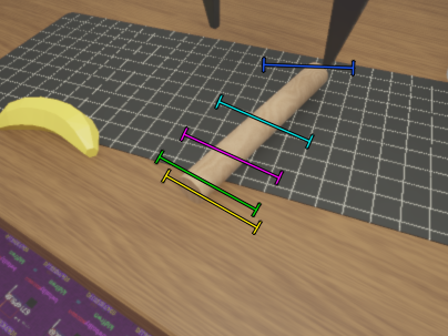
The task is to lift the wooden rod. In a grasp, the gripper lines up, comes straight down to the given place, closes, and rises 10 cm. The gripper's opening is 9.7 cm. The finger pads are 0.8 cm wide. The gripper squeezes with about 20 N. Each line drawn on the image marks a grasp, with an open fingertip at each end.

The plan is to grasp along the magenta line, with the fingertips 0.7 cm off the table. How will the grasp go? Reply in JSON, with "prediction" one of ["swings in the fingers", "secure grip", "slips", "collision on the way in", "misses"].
{"prediction": "secure grip"}
